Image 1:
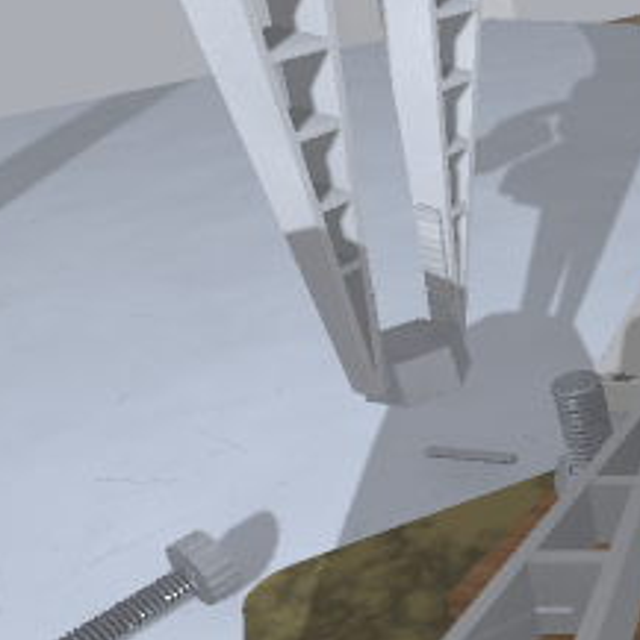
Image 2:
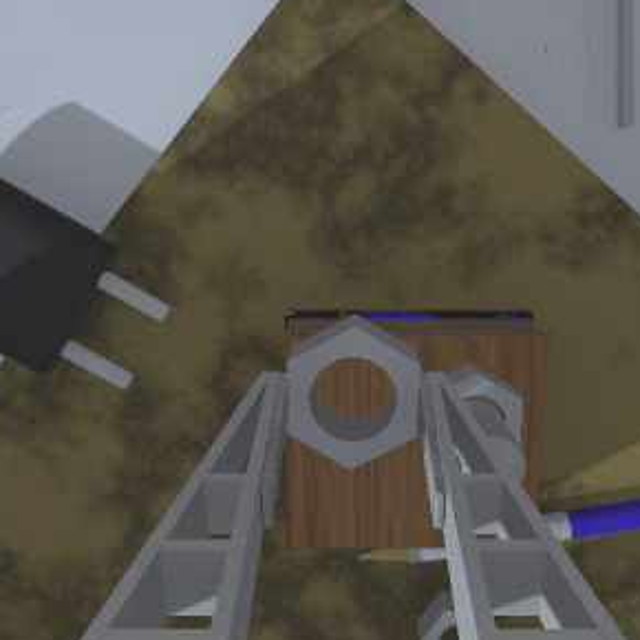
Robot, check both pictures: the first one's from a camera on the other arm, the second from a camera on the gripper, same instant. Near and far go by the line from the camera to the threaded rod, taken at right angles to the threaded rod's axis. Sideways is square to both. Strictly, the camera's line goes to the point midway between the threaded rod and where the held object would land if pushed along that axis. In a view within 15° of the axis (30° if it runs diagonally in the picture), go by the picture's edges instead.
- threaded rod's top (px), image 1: (575, 381)
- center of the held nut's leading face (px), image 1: (420, 382)
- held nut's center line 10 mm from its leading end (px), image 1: (407, 341)
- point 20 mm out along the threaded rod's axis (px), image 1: (557, 305)
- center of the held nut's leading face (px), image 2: (353, 381)
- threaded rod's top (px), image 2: (494, 467)
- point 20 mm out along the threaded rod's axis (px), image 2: (516, 515)
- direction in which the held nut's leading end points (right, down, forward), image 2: [0.00, -0.24, 0.97]
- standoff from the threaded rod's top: 12.0 mm
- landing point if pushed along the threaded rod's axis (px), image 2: (352, 362)
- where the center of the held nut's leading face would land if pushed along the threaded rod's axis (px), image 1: (436, 429)
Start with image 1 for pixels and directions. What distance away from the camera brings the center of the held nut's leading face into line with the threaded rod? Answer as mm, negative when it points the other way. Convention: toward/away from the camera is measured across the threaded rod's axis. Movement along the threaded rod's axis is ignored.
5.1
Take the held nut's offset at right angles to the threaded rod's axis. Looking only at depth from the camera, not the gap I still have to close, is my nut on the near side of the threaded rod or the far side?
It's on the near side.
